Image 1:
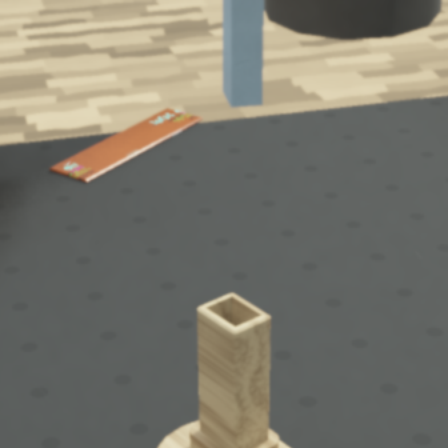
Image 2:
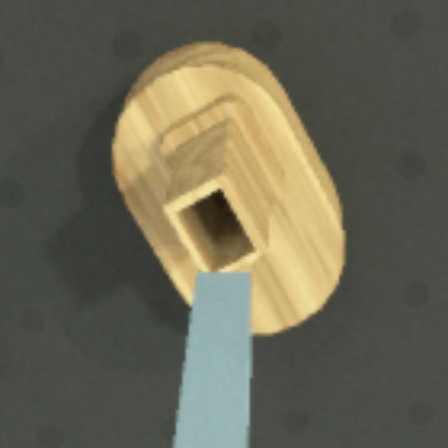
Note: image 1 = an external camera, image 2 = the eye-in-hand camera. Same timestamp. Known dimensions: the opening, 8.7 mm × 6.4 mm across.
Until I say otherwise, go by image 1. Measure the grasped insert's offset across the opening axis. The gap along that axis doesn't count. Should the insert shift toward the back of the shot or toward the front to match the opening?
Toward the front
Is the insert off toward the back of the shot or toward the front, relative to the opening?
Toward the back
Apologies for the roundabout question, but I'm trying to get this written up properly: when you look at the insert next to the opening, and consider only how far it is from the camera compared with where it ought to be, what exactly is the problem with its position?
It's too far from the camera
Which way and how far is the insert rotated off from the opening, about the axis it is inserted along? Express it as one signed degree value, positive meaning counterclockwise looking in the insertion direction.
-28.5°
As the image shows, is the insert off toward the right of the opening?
Yes
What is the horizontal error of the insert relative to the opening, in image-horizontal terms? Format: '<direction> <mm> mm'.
right 1.5 mm
